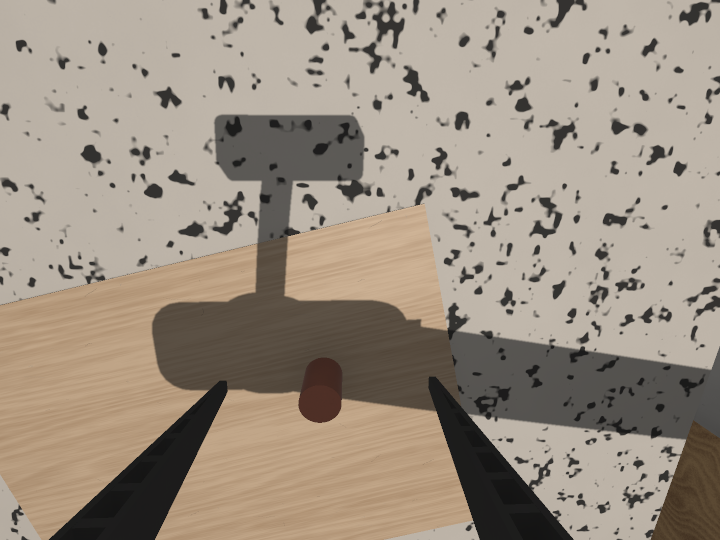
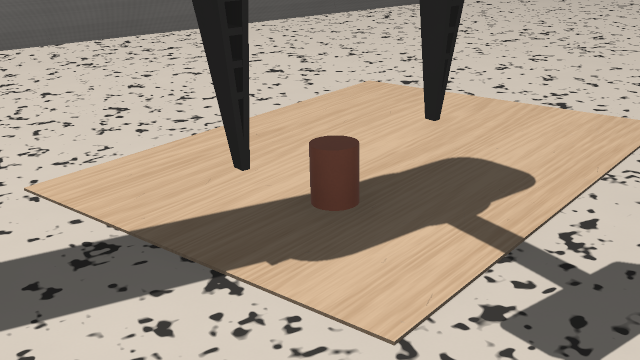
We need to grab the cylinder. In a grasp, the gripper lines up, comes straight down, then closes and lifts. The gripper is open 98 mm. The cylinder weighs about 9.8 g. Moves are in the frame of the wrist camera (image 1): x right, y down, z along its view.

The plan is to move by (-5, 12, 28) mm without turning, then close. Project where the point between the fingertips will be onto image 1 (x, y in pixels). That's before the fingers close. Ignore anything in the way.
(324, 387)

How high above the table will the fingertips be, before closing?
8 mm

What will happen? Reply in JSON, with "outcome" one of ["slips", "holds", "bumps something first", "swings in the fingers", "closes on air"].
{"outcome": "holds"}

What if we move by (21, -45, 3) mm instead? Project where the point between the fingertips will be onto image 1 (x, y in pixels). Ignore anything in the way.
(372, 291)

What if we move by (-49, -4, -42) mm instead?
(182, 413)

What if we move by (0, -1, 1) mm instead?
(329, 380)

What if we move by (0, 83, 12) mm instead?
(331, 534)

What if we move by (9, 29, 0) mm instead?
(348, 443)

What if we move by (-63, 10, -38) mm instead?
(150, 446)
